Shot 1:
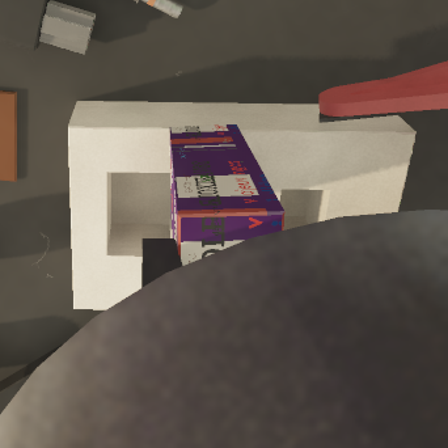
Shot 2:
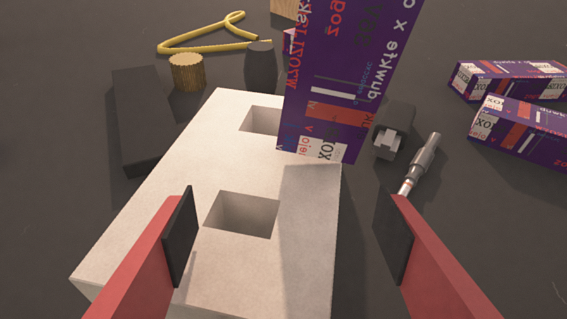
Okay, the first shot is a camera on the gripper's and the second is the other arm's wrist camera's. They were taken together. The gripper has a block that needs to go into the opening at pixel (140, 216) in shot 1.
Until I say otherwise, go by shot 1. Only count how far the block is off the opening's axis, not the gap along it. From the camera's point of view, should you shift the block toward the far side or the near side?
The far side
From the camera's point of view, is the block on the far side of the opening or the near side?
The near side
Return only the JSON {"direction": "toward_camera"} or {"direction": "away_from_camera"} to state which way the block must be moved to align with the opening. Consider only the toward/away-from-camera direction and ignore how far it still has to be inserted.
{"direction": "away_from_camera"}
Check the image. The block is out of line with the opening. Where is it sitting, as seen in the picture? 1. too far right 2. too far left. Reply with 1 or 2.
1
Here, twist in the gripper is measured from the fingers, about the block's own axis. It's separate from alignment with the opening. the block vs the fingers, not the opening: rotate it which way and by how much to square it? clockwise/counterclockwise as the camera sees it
clockwise, 3°
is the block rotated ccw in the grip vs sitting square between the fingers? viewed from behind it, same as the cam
yes
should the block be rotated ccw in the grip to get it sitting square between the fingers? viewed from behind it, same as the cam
no
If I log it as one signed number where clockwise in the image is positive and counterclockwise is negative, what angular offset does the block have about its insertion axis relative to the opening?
-3°
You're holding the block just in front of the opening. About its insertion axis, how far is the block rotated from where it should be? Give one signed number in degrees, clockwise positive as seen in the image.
-3°
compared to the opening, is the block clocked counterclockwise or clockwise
counterclockwise
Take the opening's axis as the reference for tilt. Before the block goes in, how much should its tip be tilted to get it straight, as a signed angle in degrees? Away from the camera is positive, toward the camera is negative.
-6°
